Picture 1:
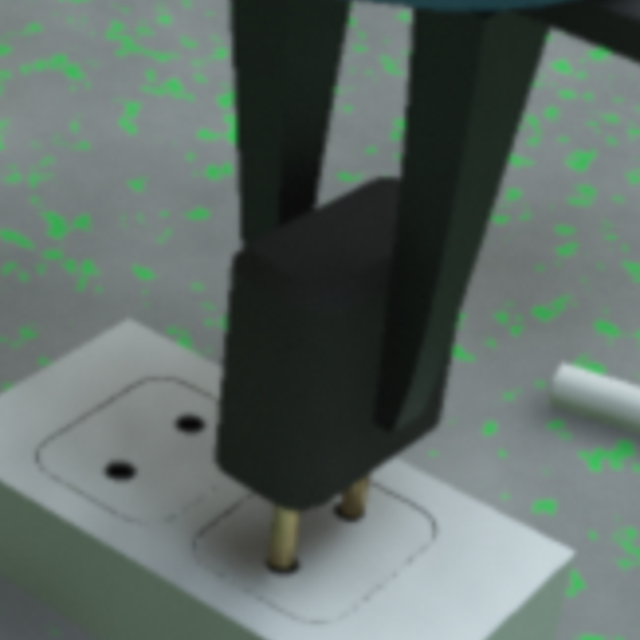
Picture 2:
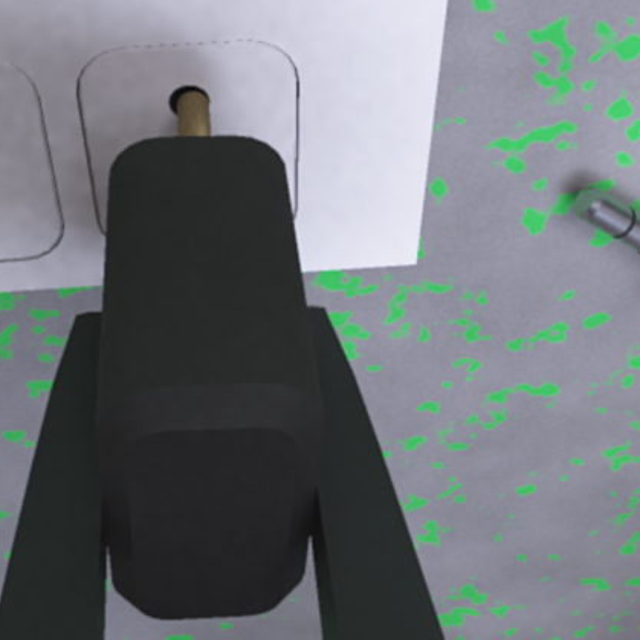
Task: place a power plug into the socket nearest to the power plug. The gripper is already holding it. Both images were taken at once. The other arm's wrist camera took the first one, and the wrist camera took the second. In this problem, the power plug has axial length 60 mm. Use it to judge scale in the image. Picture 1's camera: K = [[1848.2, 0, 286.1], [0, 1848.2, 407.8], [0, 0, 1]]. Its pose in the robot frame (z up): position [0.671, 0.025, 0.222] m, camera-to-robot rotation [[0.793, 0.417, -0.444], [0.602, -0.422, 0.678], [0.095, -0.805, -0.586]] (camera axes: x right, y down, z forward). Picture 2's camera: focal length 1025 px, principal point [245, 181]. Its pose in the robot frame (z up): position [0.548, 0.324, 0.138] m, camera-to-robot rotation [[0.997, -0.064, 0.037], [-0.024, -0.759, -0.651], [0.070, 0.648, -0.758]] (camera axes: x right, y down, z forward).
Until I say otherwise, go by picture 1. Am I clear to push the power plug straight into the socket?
Not yet. Roll the power plug 3° counterclockwise, as seen from its back end. Then push it straight in.
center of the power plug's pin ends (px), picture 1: [317, 536]
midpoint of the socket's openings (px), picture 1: [316, 537]
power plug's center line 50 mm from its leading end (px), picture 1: [350, 286]
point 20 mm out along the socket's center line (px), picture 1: [329, 442]
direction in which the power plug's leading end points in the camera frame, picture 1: [-0.09, 0.80, 0.59]
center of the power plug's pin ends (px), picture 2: [193, 155]
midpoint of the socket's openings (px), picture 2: [193, 155]
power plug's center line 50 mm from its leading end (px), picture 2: [207, 448]
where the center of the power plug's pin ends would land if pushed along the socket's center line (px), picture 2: [193, 154]
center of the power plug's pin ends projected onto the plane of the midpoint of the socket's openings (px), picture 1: [316, 536]
